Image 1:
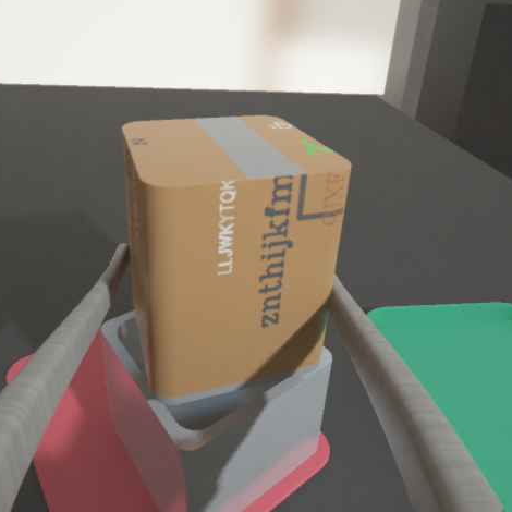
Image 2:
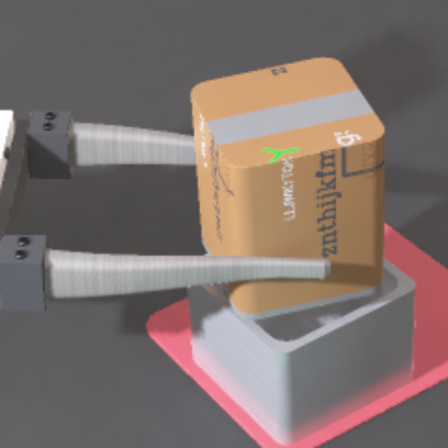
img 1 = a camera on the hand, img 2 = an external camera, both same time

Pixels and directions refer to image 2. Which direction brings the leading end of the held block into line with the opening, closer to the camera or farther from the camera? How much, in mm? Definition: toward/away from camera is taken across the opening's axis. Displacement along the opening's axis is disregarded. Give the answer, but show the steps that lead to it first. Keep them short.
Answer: Image 2: bottom at (290, 260), opening at (298, 276)
Image 1: bottom at (219, 326), opening at (213, 340)
Let g be the gap along the axis, d the offset away from image 2's camera, and s the offset to the right in image 2
s ≈ -2.7 mm
In image 2 it looks 6.0 mm out along the axis: 0.76 g + 0.64 d = 6.0
In image 1 it looks 2.1 mm across the axis (right is positive): -1.0 d = 2.1
Solving: g = 9.7 mm, d = -2.1 mm
=> Farther, 2.1 mm

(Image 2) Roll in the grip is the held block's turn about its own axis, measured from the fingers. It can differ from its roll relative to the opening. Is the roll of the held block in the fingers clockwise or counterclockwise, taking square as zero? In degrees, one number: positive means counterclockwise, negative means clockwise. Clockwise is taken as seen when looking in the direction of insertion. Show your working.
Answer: Across its bottom, its midline runs from (218, 276) to (362, 245)
Square in the fingers, that would run from (215, 261) to (367, 259)
So it's rolled about 18° counterclockwise
=> 18

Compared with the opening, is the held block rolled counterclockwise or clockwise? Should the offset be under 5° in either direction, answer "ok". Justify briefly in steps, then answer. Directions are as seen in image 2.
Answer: Across its bottom, its midline runs from (218, 276) to (362, 245)
Matched to the opening, that would run from (228, 290) to (350, 231)
So it's rolled about 19° clockwise
=> Clockwise

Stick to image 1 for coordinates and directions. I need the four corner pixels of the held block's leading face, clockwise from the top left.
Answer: (130, 291), (263, 270), (328, 368), (153, 410)

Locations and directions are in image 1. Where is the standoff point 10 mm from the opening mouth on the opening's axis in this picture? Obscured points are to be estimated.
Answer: (214, 320)

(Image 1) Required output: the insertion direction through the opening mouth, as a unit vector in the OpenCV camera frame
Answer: [-0.04, 0.92, 0.40]

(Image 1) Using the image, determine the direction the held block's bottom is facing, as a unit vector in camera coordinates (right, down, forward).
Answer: [-0.04, 0.92, 0.40]

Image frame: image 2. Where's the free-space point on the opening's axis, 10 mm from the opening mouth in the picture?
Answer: (297, 256)

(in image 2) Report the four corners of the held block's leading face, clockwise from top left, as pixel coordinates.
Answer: (197, 232), (337, 202), (389, 290), (240, 323)

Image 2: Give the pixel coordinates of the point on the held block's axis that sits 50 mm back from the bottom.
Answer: (286, 156)

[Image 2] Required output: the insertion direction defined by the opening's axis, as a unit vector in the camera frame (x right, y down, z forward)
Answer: [0.14, 0.80, 0.59]

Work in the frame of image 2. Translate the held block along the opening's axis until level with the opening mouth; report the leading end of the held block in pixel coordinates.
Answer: (291, 279)

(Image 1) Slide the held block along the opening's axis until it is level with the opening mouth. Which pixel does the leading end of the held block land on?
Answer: (218, 346)
